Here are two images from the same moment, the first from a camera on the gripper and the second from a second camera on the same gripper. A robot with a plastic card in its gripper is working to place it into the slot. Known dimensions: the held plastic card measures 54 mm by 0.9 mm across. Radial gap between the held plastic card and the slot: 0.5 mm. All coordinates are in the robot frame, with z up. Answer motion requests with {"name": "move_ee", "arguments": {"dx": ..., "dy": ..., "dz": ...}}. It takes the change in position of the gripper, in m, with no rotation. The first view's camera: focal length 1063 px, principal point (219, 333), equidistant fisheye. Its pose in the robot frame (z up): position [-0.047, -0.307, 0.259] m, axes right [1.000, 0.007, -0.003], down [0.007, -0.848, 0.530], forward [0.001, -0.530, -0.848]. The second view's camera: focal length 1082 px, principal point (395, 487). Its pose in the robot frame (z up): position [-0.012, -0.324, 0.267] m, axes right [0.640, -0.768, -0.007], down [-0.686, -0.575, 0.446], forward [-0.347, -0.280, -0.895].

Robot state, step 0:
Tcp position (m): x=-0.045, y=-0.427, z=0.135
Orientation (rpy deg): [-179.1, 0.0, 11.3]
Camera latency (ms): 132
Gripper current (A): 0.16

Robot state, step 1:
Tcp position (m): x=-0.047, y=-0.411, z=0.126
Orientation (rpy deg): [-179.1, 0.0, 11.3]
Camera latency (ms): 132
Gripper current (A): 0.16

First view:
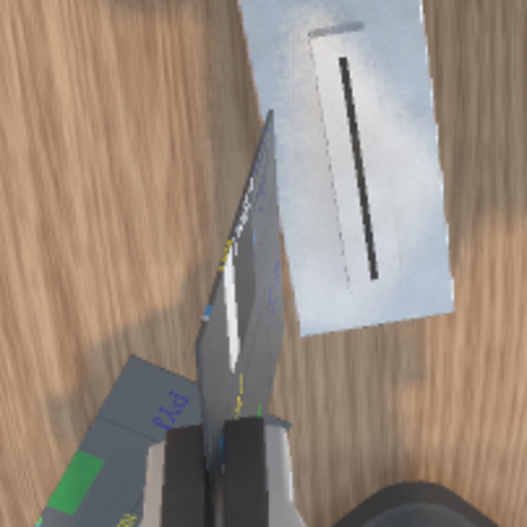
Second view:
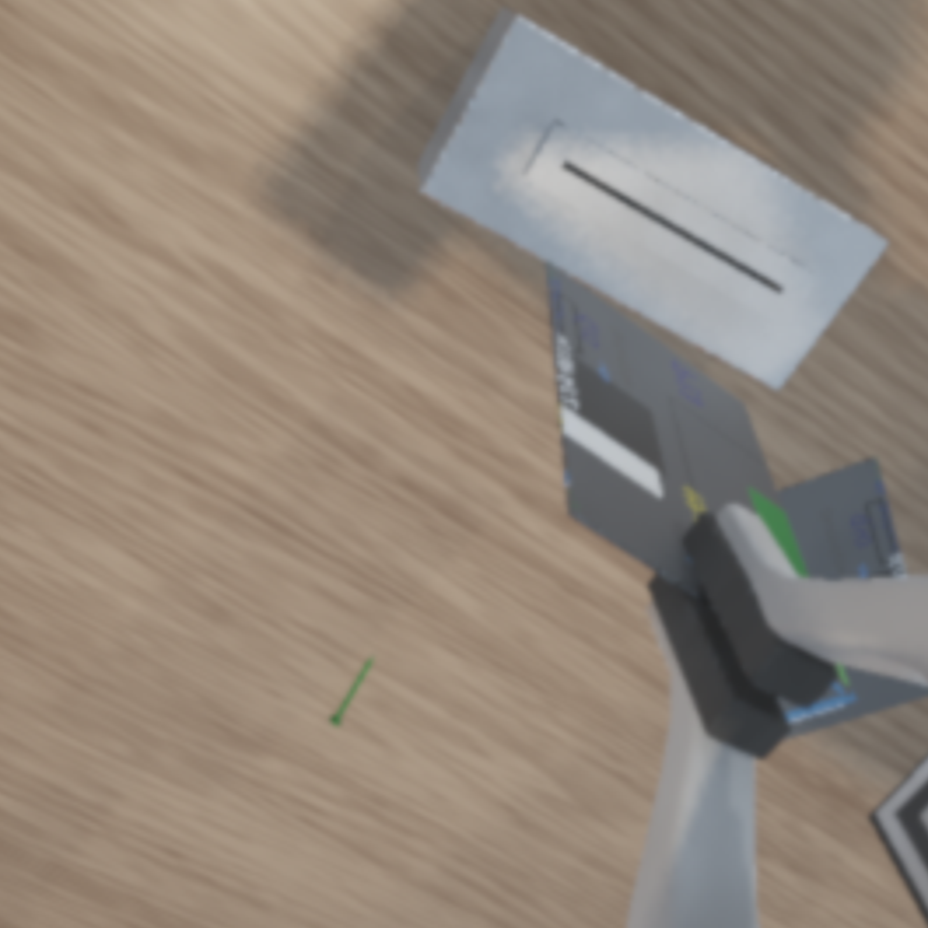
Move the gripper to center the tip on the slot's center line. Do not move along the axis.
{"name": "move_ee", "arguments": {"dx": 0.019, "dy": 0.008, "dz": 0.000}}
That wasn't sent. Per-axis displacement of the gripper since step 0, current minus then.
x=-0.002, y=0.016, z=-0.009
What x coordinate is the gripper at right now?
-0.047 m
